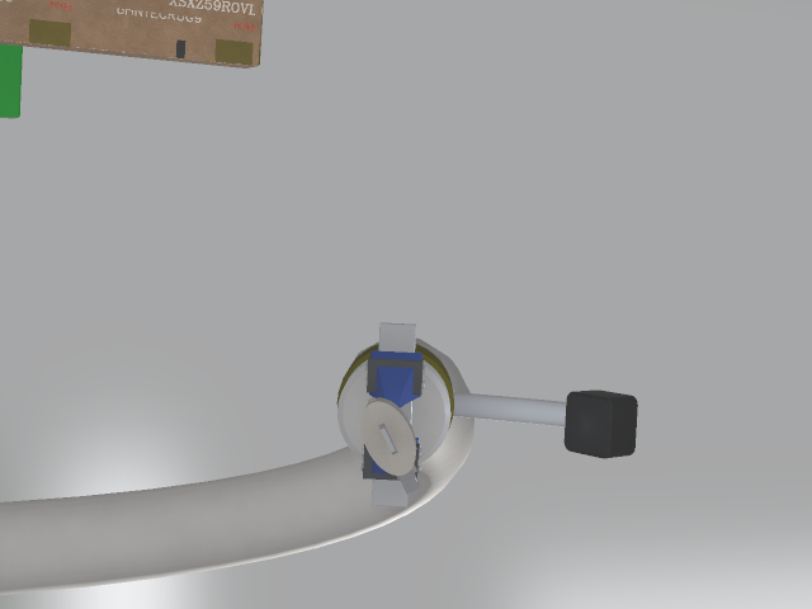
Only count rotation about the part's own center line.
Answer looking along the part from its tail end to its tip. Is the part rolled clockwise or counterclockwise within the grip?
Clockwise
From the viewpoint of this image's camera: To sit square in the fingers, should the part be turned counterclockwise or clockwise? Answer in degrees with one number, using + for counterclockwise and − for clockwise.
-28
